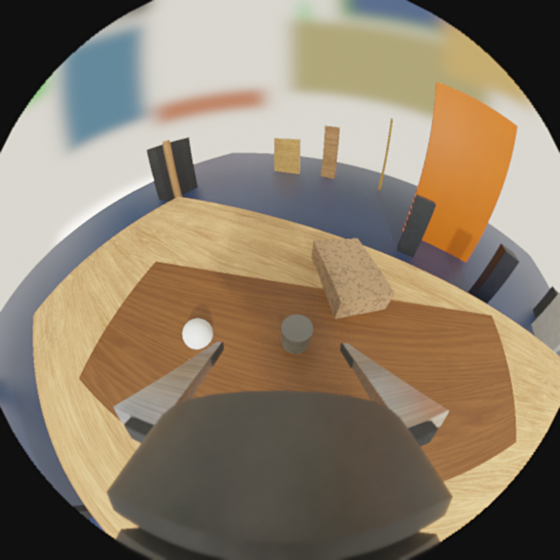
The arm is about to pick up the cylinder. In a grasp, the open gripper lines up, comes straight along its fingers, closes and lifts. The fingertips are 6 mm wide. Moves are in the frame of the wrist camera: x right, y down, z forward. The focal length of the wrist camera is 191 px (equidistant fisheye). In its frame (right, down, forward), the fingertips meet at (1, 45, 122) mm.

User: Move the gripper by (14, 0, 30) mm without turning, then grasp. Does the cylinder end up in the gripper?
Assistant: Yes.

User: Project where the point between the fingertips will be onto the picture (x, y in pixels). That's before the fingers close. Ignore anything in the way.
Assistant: (298, 334)

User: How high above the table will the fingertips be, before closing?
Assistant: 18 mm

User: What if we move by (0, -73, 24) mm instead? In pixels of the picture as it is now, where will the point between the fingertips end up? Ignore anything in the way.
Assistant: (281, 244)

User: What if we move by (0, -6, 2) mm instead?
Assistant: (282, 339)

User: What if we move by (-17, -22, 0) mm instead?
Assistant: (256, 316)

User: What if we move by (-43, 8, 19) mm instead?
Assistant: (227, 348)

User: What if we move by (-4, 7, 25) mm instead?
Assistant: (276, 345)

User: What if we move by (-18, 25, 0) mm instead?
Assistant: (256, 379)
